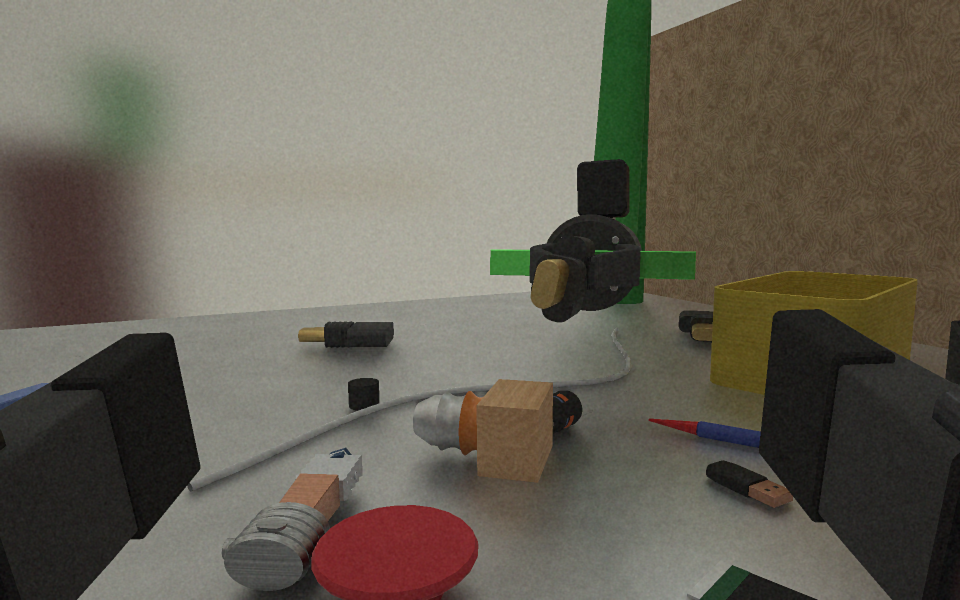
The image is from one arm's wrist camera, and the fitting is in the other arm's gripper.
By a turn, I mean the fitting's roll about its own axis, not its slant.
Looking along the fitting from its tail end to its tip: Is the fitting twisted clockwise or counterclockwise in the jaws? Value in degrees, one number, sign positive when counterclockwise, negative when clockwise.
12
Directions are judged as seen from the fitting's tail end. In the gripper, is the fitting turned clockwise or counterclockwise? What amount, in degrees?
counterclockwise, 12°
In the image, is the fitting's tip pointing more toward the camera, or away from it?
toward
